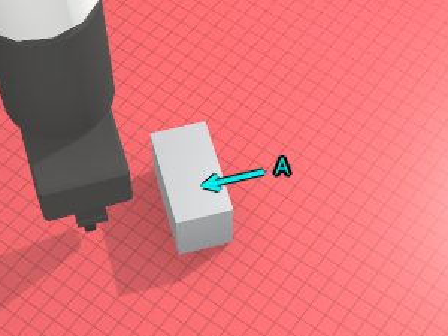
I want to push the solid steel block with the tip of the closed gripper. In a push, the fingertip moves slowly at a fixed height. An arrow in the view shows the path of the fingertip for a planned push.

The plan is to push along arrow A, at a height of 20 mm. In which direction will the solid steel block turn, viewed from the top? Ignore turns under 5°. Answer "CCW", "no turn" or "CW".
no turn
